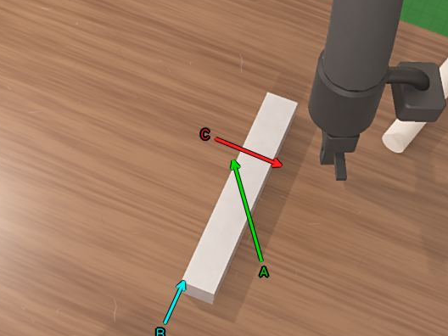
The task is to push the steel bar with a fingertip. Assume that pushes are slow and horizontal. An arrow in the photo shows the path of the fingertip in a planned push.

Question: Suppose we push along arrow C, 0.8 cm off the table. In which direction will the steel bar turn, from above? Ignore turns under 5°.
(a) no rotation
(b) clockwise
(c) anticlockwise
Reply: b
